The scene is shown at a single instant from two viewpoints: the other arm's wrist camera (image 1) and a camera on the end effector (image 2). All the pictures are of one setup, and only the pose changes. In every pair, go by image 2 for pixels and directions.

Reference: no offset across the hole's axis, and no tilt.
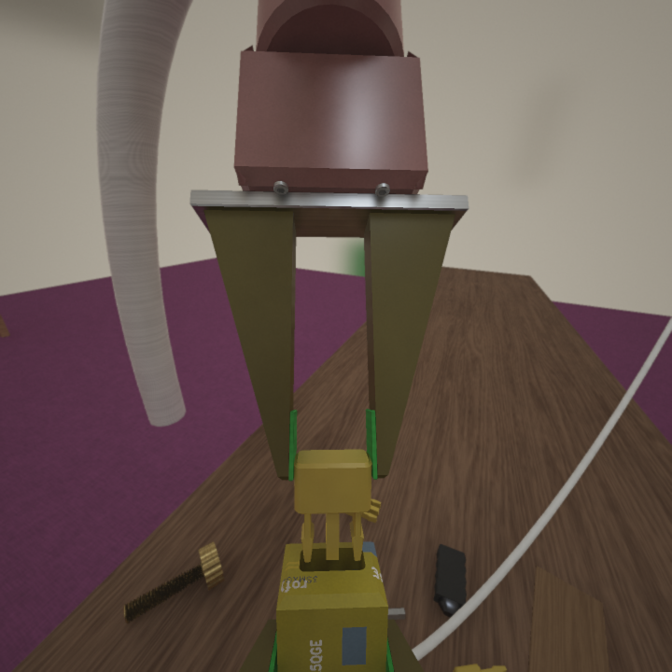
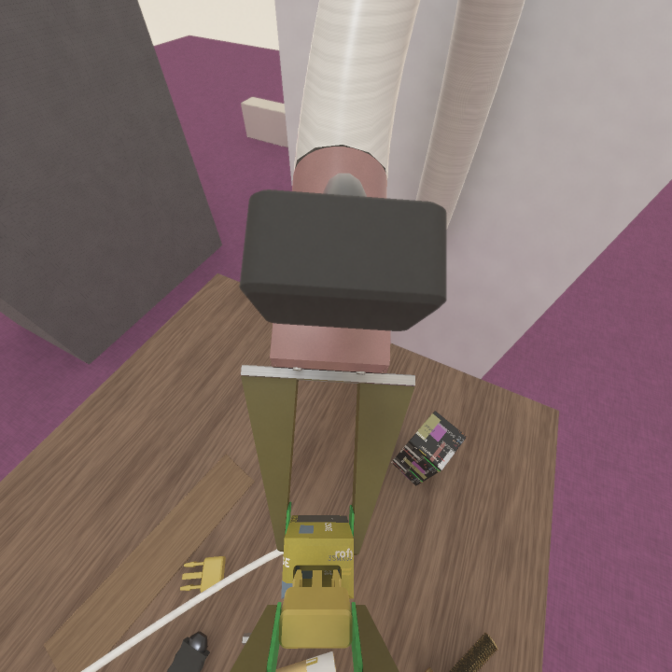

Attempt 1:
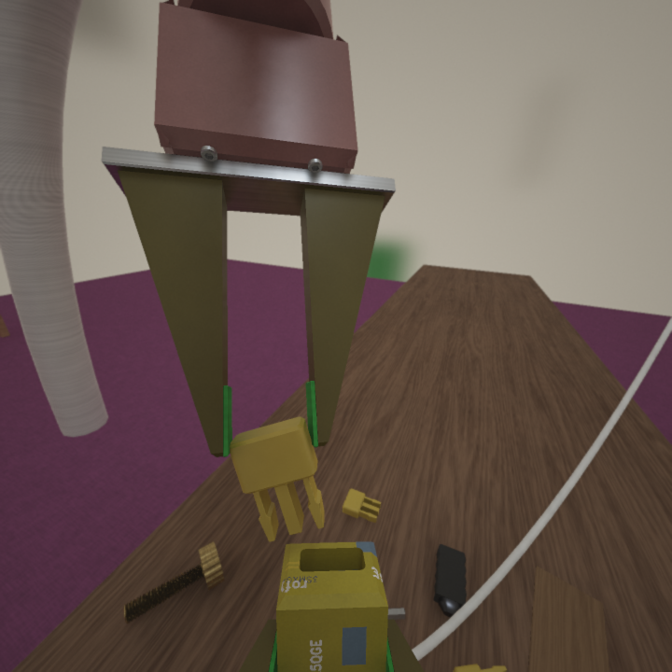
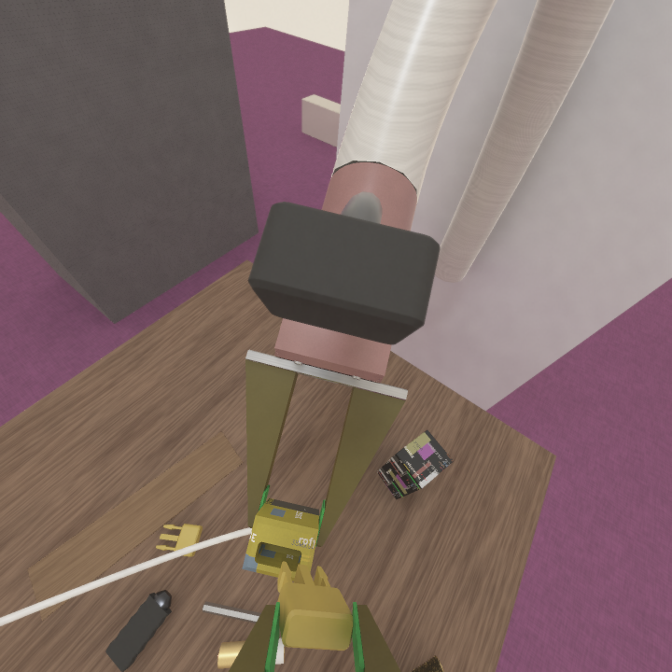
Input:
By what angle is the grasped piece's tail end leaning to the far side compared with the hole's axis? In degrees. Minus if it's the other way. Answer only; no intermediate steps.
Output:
2
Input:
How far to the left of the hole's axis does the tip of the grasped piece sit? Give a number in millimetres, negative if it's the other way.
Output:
-11.2
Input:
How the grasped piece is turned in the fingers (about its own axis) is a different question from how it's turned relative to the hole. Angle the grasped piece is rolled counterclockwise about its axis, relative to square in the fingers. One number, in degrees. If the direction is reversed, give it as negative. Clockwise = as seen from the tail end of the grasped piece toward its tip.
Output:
-14
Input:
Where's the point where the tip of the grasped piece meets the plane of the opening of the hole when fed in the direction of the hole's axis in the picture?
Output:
(301, 561)
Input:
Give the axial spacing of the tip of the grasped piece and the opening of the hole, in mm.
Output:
12.5 mm

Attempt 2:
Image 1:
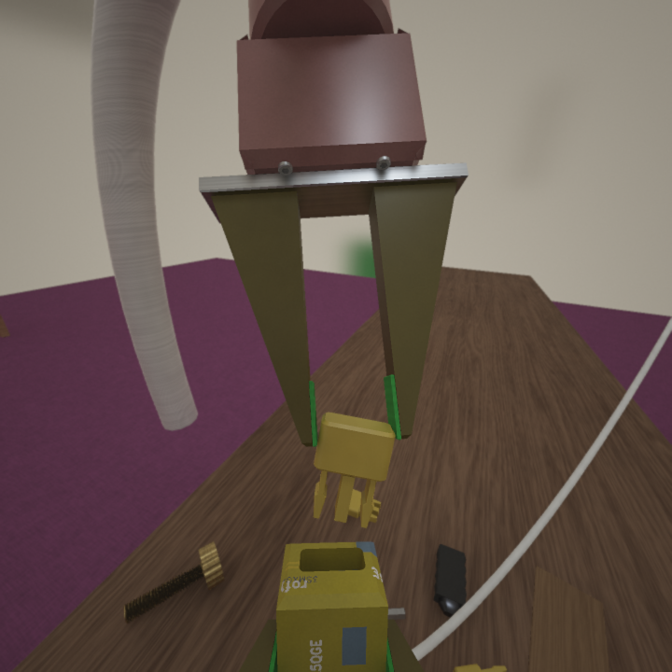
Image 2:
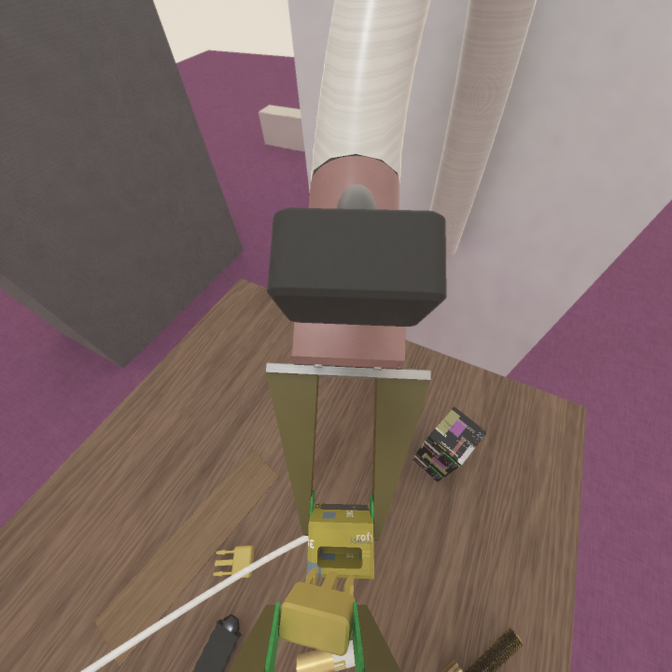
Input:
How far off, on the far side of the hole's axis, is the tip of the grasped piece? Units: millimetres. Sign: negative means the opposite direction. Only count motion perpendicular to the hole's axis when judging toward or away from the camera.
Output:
4.4
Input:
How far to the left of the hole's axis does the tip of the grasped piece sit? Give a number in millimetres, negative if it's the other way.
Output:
2.7
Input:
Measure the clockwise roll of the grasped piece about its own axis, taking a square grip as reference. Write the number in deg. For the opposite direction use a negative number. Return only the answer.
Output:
5
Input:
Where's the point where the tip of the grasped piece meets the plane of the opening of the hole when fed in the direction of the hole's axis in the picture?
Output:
(333, 567)
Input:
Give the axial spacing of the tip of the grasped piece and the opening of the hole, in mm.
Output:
12.5 mm

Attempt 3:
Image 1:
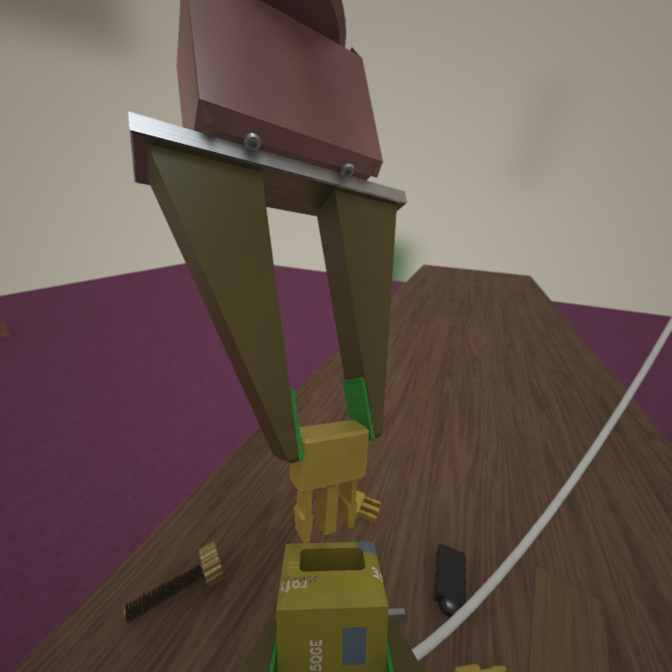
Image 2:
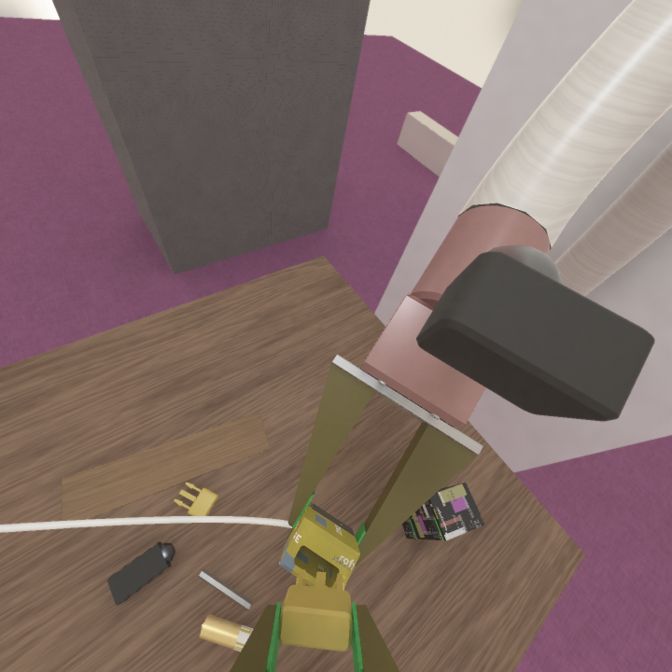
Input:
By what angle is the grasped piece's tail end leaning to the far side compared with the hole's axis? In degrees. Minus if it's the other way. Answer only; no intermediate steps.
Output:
-1
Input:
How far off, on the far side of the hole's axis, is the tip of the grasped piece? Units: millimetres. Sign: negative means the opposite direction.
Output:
1.2
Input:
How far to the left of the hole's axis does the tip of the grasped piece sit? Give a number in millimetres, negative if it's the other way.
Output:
-2.0
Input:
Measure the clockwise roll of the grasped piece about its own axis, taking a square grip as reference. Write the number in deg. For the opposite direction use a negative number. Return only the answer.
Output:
4
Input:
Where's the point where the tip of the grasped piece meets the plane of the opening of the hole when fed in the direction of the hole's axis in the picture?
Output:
(320, 569)
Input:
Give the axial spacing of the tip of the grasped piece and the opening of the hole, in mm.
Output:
11.7 mm

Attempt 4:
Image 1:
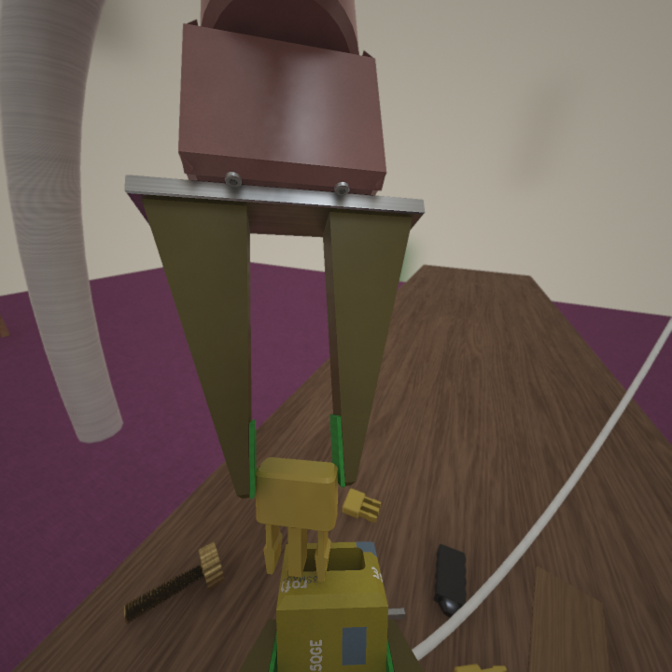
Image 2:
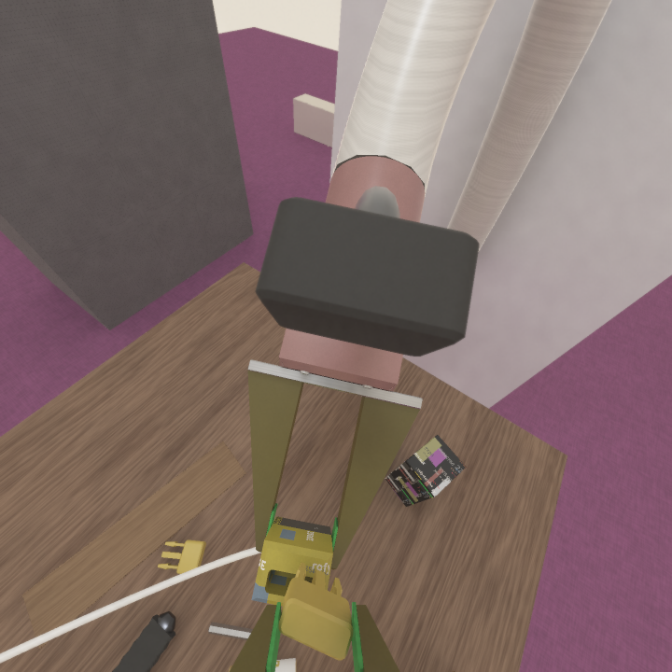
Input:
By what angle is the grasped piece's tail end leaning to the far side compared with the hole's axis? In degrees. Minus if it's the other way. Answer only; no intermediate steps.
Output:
0
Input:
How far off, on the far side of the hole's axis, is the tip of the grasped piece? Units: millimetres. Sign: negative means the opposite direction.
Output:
-3.9
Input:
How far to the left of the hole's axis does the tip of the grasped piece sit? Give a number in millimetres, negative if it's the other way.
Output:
-11.2
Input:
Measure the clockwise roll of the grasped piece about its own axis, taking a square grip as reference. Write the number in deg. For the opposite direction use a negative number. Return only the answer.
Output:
21
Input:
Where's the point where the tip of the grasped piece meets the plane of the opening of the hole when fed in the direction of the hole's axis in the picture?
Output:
(317, 577)
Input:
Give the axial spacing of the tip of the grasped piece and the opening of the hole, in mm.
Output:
1.9 mm

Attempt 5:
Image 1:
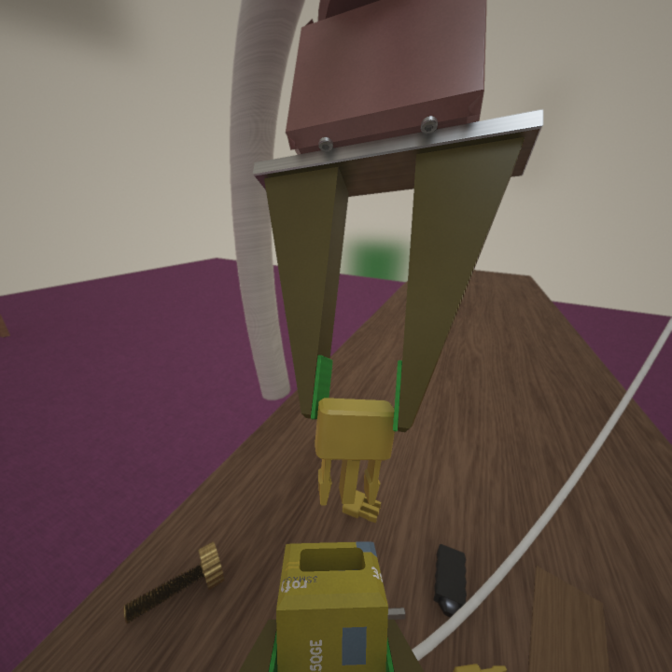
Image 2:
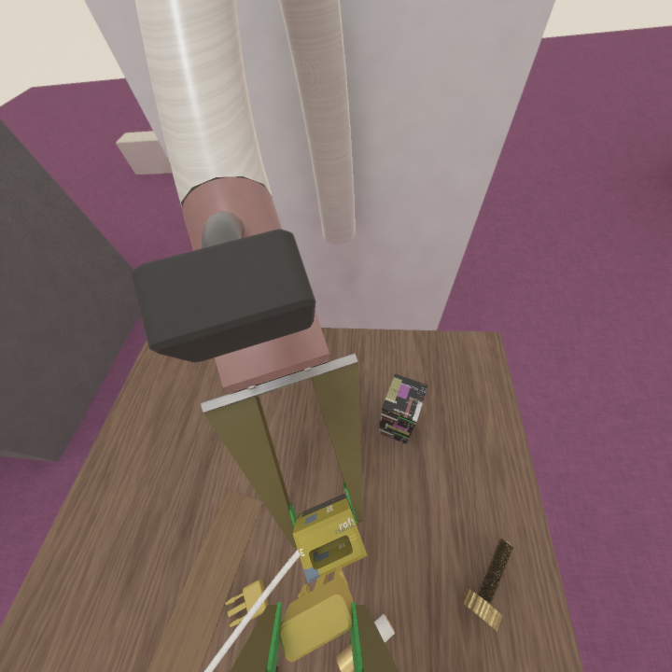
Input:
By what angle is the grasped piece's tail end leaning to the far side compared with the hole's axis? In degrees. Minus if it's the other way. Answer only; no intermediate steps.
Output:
-4
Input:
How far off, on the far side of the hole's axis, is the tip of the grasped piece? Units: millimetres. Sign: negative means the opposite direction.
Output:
5.0
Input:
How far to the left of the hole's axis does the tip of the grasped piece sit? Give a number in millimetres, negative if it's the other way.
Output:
3.4
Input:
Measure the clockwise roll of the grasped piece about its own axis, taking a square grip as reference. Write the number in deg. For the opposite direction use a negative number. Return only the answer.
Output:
-26
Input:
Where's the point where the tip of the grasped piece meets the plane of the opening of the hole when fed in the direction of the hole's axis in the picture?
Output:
(324, 564)
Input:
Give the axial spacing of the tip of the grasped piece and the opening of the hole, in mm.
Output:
19.6 mm
